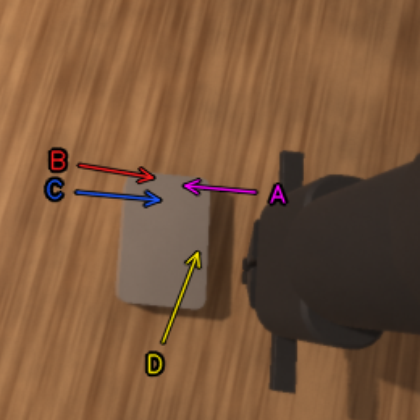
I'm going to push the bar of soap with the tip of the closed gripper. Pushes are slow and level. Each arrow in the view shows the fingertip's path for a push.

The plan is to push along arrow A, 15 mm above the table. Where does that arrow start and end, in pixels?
From (255, 192) to (185, 185)

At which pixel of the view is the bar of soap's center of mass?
(161, 240)

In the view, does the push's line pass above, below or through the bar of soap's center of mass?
Above it

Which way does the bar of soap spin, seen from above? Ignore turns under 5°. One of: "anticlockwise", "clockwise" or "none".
anticlockwise
